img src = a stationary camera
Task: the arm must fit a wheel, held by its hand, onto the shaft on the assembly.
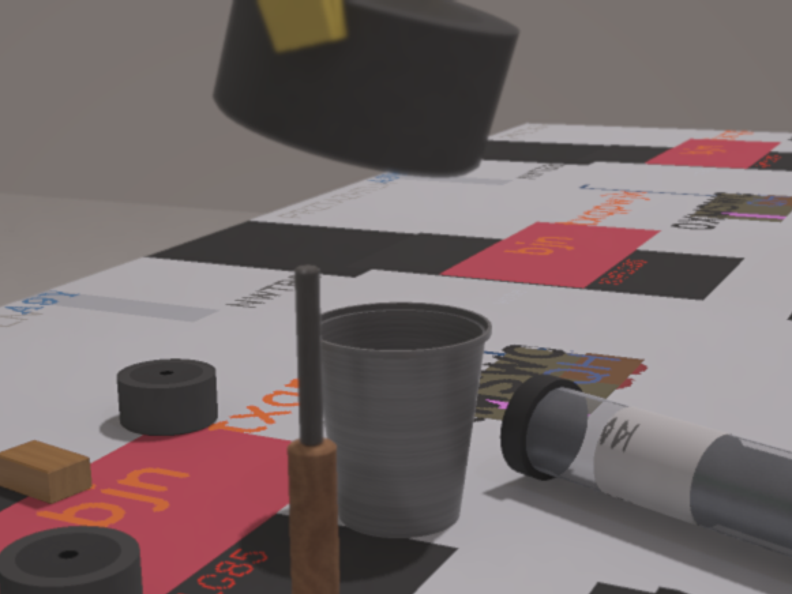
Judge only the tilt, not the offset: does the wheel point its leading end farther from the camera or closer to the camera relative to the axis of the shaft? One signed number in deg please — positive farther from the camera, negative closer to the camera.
5
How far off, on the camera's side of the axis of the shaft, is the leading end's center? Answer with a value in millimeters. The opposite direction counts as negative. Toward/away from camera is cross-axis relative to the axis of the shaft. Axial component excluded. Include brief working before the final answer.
Leading end at x=346, y=133, shaft at x=306, y=267
Gap along the axis ≈ 25.0 mm
Pushed straight on, it lands at x=349, y=323
Its miss has a component of 56.8 px closer to the camera
Scale that way ≈ 1.67 px/mm
Offset = 56.8 / 1.67 = 34.0 mm
Answer: 34.0
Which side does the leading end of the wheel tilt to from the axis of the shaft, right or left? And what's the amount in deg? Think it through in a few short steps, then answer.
Leading end at x=346, y=133
10 mm back along its center line: x=366, y=55
If it were straight, that would be at x=344, y=52
The difference has a component of 21.1 px right
At about 8.06 px/mm, that's 21.1 / 8.06 = 2.6 mm
Its tail end leans asin(2.6 / 10) = 15° that way, so its leading end points left
Answer: 15° left
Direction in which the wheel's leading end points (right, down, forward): [-0.24, 0.89, 0.39]
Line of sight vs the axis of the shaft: 77°
